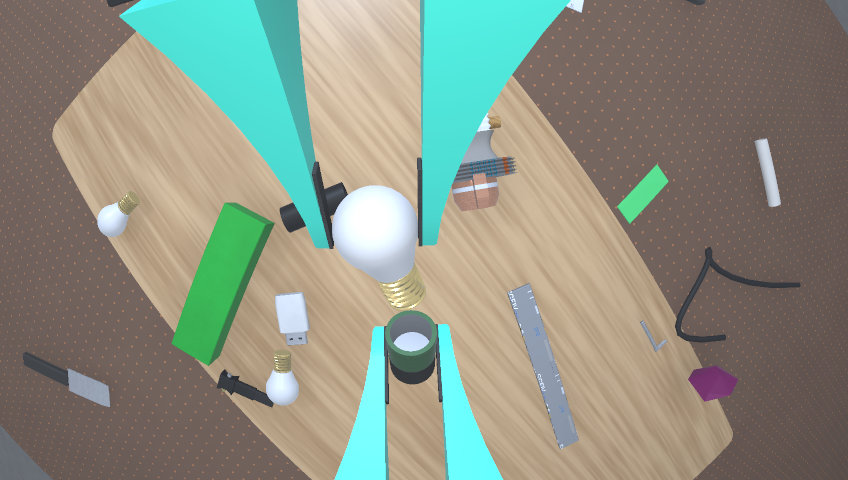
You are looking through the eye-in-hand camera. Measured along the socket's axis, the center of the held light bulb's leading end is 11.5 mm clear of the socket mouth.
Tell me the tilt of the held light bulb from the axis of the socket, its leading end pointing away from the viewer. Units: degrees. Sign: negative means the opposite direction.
-13
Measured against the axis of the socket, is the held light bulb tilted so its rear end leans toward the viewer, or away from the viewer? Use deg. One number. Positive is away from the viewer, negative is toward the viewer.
13
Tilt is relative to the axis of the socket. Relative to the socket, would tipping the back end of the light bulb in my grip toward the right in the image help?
Yes
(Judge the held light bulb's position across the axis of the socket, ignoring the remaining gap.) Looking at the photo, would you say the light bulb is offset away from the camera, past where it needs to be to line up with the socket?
Yes
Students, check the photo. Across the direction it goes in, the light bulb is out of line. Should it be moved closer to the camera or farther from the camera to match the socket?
Closer
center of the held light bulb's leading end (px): [407, 296]
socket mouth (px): [410, 332]
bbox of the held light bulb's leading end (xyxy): [389, 282, 426, 311]
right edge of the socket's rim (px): [432, 331]
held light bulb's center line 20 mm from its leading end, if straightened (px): [405, 260]
